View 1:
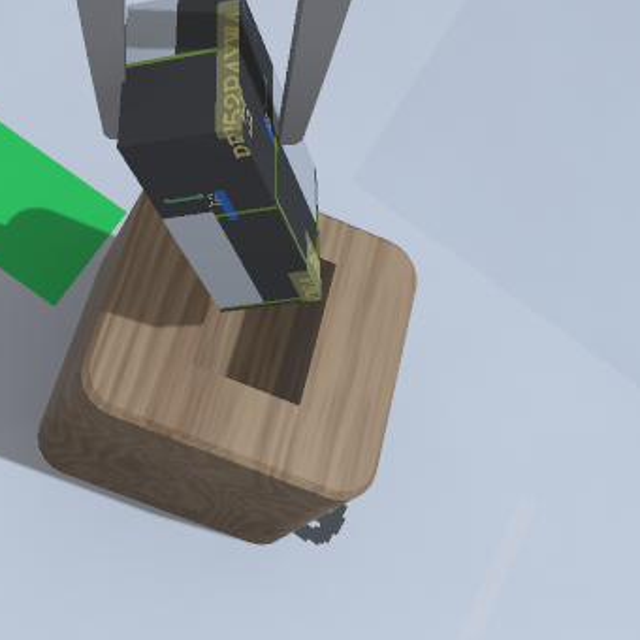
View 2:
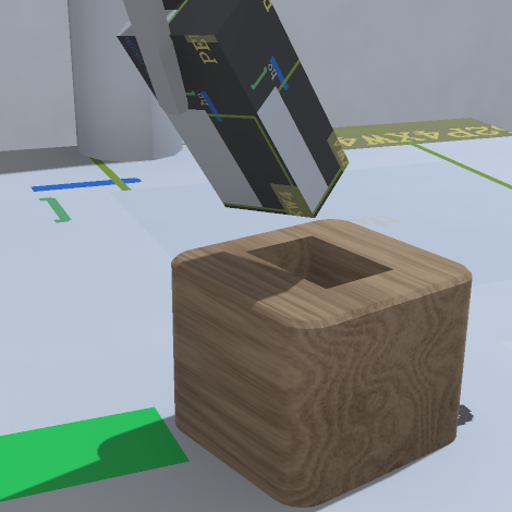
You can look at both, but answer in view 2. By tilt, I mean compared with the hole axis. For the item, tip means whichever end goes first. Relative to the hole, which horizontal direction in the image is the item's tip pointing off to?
Right
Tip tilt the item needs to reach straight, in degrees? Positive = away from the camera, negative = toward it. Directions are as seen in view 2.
-26°
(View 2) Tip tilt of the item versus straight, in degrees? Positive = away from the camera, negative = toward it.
+26°
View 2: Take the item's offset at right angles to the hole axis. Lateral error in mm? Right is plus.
-7.4 mm
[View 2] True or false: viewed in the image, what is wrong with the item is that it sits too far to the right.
False
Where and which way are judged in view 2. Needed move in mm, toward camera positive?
-1.6 mm
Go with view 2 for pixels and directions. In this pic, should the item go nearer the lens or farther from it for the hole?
Farther
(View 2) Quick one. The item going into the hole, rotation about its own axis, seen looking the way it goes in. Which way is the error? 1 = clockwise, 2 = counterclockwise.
2
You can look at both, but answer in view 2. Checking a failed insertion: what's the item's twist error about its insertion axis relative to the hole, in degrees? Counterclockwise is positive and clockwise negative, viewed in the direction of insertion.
16°
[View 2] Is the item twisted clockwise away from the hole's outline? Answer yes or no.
No
